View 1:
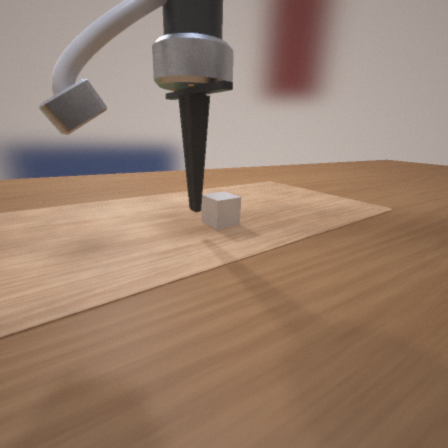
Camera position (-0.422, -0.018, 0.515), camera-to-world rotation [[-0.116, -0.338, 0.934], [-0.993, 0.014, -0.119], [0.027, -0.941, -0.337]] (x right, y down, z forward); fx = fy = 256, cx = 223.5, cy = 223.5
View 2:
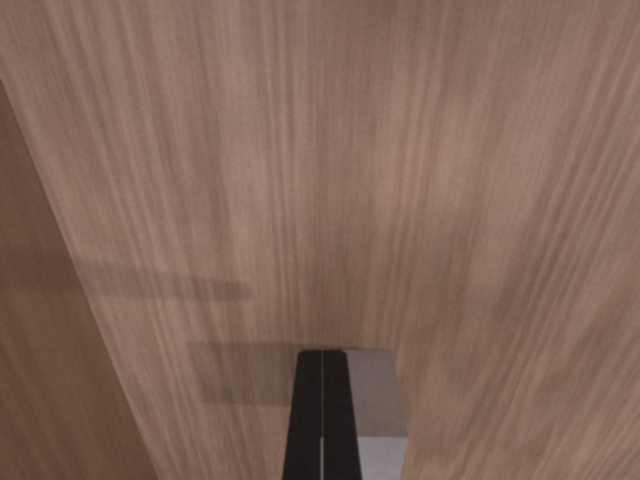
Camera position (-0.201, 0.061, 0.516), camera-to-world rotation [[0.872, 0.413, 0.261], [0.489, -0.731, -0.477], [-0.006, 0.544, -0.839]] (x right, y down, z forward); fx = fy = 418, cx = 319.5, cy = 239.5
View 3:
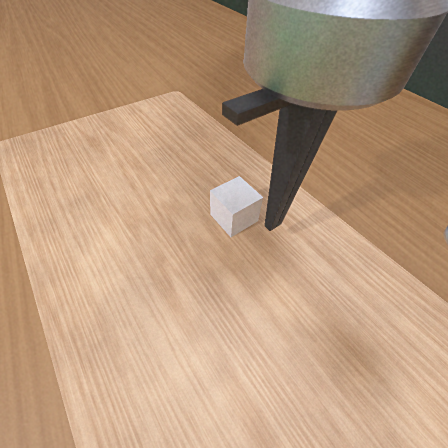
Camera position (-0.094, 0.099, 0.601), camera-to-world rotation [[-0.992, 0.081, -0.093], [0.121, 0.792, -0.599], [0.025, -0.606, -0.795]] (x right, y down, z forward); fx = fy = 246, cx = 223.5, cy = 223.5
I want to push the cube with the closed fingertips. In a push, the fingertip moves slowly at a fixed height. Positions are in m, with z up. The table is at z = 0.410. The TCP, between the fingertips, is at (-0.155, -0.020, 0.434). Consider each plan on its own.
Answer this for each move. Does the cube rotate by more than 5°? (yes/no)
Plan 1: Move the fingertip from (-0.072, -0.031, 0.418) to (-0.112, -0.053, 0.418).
yes
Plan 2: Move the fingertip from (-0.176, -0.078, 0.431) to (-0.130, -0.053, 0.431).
no
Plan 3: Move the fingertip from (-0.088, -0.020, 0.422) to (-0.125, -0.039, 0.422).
yes
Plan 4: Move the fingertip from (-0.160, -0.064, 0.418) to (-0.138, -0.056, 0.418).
no
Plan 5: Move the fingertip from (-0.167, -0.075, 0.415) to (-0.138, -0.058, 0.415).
no
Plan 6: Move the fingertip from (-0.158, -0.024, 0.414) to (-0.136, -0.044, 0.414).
no
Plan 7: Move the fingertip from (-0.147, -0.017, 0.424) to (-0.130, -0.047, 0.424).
no
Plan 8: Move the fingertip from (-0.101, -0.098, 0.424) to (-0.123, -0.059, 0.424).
no
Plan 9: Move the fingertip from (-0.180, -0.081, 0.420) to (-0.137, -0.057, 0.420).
no
